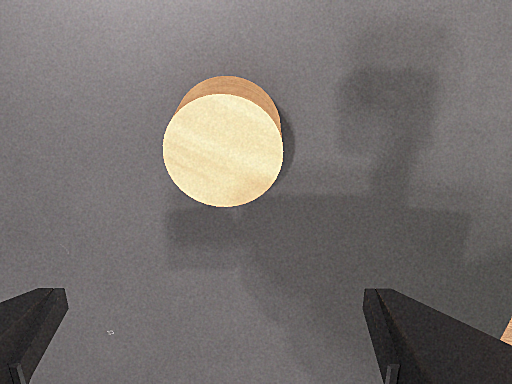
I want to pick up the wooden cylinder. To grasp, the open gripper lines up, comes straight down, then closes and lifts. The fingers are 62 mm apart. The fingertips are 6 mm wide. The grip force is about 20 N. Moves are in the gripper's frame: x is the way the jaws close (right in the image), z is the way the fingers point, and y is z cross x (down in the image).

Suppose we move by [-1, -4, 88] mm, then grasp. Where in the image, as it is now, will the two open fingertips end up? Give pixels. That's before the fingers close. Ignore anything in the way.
[148, 139] and [317, 139]

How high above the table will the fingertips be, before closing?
17 mm

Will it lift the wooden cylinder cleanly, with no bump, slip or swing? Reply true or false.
true

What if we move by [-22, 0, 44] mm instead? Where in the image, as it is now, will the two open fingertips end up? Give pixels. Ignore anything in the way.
[45, 202] and [257, 202]

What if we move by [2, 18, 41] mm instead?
[132, 261] and [339, 261]

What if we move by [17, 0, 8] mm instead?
[154, 275] and [432, 275]

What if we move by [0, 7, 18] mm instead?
[97, 275] and [347, 275]
